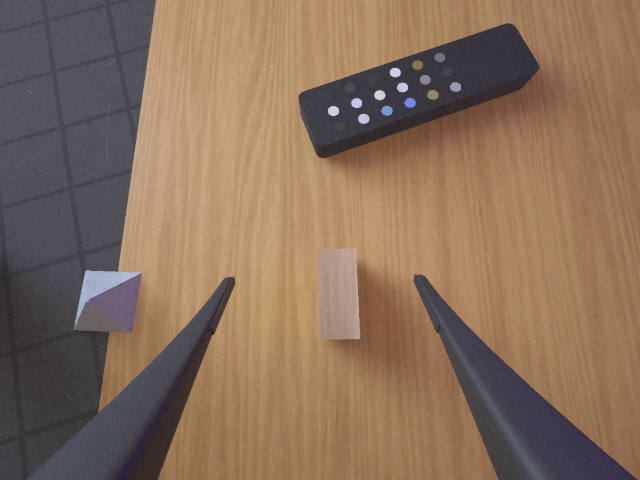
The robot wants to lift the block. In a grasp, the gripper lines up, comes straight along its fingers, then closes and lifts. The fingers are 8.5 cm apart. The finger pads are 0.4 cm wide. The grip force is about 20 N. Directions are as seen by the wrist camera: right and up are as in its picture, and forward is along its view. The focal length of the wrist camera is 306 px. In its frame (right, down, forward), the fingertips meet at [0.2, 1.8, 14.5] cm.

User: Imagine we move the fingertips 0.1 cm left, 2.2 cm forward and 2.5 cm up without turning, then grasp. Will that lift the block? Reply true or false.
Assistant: false
